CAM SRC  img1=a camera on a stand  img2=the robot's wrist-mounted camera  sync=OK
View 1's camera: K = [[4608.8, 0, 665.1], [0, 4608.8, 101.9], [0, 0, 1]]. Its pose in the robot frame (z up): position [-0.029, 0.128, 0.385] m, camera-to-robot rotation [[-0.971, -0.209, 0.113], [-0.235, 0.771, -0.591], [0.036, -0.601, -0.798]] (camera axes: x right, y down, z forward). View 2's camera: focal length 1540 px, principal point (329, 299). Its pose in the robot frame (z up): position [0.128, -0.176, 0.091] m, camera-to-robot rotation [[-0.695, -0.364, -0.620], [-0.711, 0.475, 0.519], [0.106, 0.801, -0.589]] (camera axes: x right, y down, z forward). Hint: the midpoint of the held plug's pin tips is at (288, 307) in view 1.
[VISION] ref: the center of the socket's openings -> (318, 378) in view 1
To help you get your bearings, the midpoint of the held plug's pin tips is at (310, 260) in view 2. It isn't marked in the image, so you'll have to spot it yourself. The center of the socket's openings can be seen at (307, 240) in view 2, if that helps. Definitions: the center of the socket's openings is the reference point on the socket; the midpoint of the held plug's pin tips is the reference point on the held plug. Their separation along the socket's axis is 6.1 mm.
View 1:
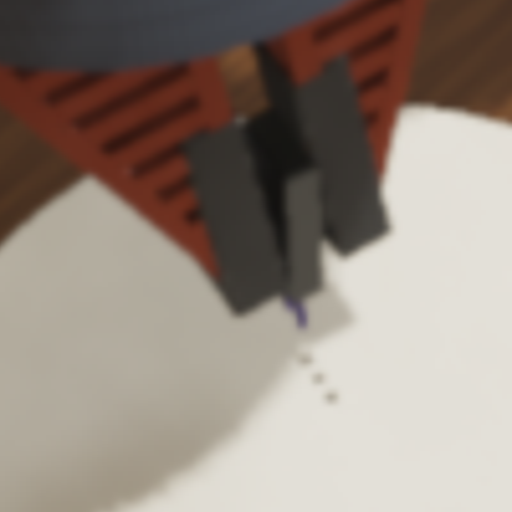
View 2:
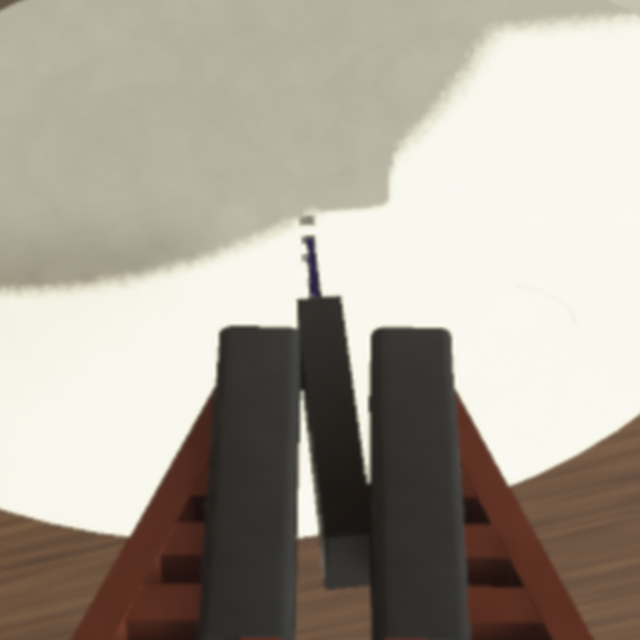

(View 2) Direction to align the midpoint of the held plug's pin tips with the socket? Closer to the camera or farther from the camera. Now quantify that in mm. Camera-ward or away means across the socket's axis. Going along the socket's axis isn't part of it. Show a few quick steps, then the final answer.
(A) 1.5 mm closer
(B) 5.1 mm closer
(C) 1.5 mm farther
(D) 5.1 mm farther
View 2: tip at (310, 260), socket at (307, 240)
View 1: tip at (288, 307), socket at (318, 378)
Let g be the gap along the axis, d the offset away from view 2's camera, and s the offset to the right in view 2
s ≈ 0.0 mm
In view 2 it looks 1.6 mm out along the axis: 0.78 g + 0.62 d = 1.6
In view 1 it looks 7.0 mm out along the axis: 0.55 g - 0.71 d + 0.43 s = 7.0
Solving: g = 6.1 mm, d = -5.1 mm
Answer: D
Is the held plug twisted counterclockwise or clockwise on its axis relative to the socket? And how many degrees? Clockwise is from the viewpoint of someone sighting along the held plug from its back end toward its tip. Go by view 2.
0°
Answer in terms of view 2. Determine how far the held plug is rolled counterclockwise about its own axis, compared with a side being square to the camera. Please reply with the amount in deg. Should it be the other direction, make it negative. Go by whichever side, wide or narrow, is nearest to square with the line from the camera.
-3
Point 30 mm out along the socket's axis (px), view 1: (310, 198)
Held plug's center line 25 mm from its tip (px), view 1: (280, 155)
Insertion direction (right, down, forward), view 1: [-0.04, 0.60, 0.80]
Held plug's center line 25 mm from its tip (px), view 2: (345, 536)
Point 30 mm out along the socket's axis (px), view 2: (347, 554)
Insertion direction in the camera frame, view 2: [-0.11, -0.80, 0.59]
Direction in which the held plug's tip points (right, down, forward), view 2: [-0.11, -0.80, 0.59]
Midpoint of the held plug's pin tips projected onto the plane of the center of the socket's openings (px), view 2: (303, 203)
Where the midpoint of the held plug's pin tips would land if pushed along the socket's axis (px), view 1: (290, 342)
